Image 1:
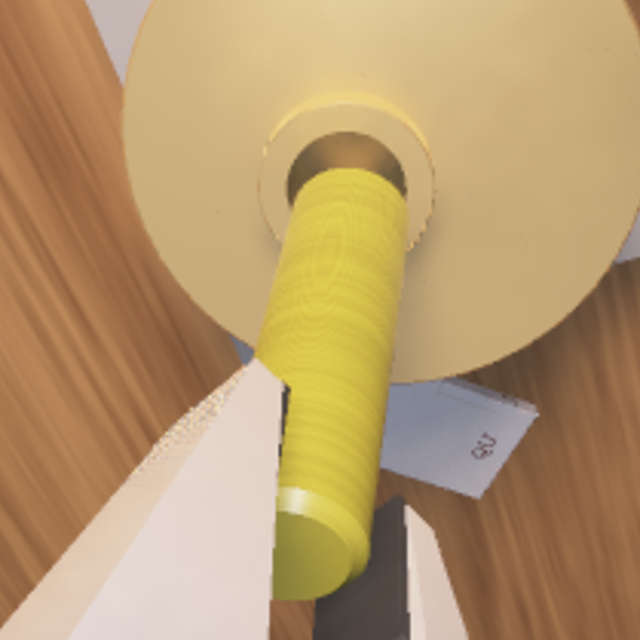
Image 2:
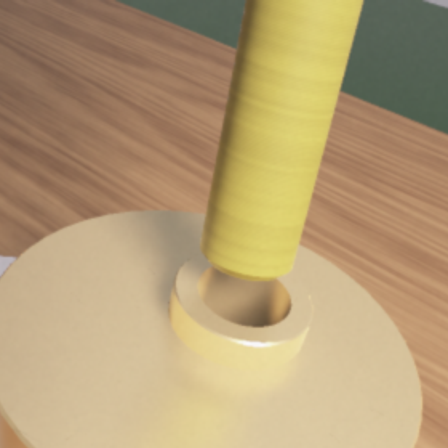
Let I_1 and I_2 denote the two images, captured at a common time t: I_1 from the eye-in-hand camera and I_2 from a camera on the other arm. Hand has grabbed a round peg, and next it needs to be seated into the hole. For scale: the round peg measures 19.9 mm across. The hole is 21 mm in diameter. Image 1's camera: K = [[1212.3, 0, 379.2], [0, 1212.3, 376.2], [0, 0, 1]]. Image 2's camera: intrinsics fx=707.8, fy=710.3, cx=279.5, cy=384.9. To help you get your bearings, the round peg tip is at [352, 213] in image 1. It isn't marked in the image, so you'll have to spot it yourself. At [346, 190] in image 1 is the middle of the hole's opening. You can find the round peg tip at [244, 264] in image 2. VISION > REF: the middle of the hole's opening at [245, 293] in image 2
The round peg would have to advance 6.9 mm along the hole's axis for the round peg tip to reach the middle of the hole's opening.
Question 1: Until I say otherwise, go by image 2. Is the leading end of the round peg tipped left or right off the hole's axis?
Right

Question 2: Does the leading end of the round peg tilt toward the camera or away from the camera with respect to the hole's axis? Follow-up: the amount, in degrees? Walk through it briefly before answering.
If it were straight, the round peg would be seen about 54° from end-on
It's seen about 68° from end-on
Its rear end leans 68 - 54 = 14° away from the camera, so its leading end points toward the camera
=> 14° toward

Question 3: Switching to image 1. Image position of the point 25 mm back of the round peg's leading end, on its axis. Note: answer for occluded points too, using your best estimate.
[335, 299]

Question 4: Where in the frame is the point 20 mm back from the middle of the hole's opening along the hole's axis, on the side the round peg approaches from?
[343, 229]

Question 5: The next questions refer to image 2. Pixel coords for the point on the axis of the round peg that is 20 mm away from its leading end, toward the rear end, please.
[265, 171]

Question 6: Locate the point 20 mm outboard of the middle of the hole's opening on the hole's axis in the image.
[268, 217]

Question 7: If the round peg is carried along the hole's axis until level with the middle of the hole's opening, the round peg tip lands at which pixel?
[237, 288]

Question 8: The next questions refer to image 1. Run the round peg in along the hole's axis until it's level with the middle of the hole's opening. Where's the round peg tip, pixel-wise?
[352, 200]

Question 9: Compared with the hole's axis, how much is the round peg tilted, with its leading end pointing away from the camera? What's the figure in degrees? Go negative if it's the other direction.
-13

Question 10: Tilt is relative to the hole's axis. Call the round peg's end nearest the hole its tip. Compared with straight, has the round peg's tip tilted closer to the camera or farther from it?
Closer to the camera.
